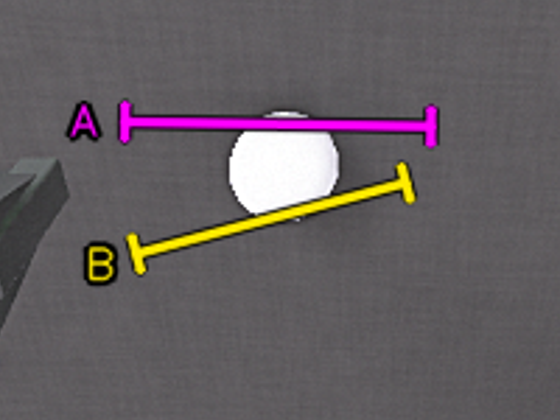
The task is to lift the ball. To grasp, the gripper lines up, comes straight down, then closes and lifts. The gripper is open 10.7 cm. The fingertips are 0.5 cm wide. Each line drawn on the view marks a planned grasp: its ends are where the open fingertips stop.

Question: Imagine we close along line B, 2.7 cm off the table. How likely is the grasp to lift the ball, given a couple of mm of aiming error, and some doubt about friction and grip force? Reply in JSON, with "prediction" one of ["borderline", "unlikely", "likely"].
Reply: {"prediction": "unlikely"}
